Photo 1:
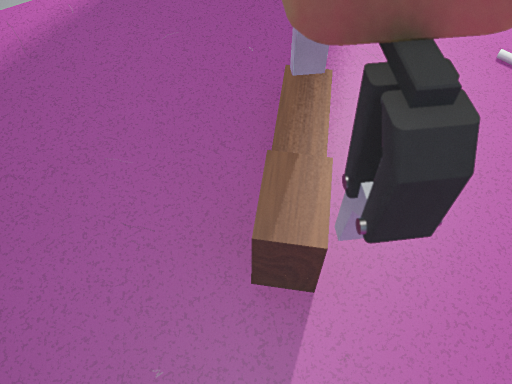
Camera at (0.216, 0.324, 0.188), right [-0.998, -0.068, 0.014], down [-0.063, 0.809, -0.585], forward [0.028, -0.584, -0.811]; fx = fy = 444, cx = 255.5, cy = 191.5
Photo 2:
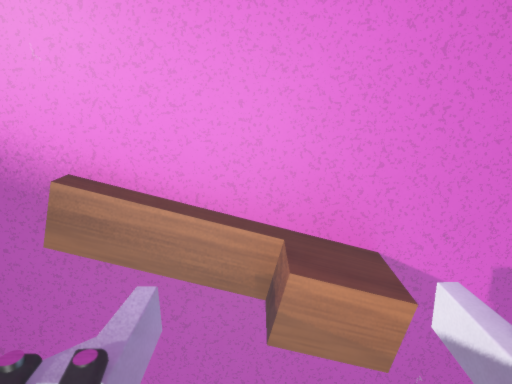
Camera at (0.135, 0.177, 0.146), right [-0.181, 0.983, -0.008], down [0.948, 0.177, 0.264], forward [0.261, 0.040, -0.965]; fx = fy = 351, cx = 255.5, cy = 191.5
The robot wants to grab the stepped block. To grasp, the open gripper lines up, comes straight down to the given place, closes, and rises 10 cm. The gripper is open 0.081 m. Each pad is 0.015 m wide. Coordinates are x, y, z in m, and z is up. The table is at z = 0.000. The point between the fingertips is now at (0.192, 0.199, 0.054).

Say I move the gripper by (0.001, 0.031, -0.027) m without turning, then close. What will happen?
It's held firmly, and lifts cleanly.
